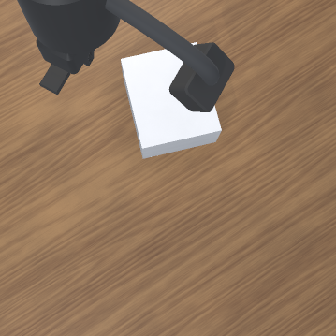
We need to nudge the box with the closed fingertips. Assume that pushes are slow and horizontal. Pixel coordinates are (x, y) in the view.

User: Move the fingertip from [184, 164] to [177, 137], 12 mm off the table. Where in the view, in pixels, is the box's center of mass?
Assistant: [169, 101]

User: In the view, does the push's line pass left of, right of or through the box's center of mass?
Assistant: Through it

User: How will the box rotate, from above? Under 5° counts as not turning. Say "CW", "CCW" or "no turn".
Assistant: no turn
